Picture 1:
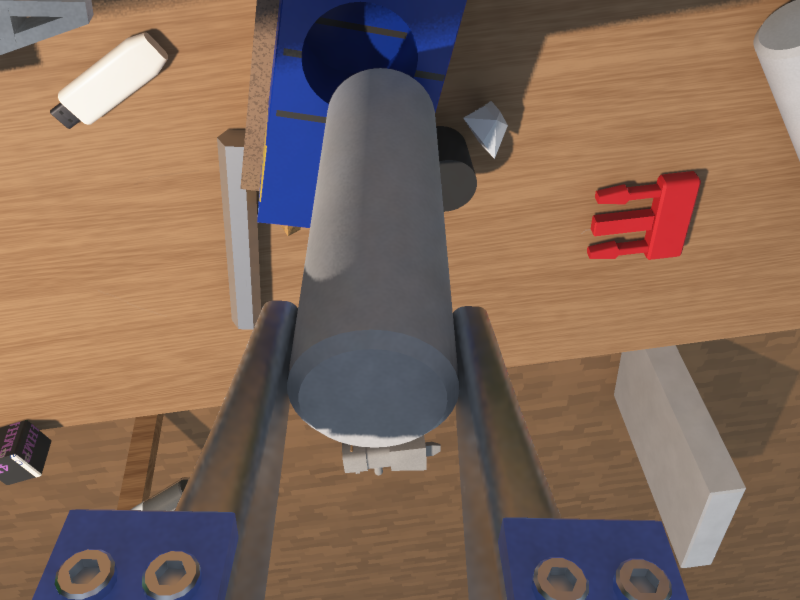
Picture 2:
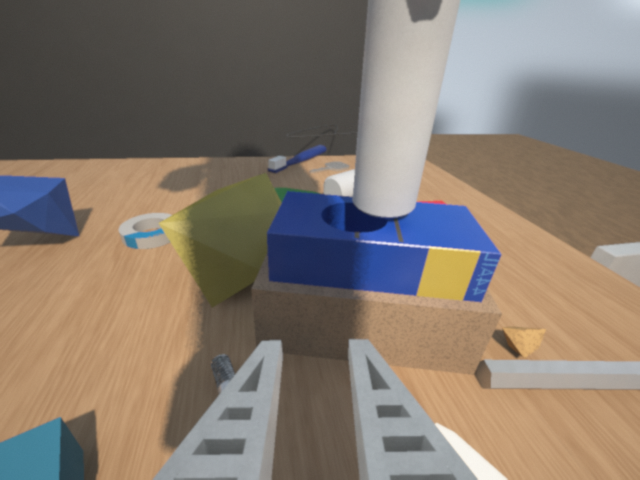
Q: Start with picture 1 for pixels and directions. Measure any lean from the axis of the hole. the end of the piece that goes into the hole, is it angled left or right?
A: right

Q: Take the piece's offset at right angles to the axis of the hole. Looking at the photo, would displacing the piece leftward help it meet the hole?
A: Yes

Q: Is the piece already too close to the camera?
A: No

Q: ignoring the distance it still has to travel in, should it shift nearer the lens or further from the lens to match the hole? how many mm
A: nearer the lens, 14.0 mm

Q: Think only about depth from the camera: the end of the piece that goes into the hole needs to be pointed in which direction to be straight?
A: Toward the camera

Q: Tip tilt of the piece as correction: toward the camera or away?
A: As correction, the tip should be tilted 3.4° toward the camera.
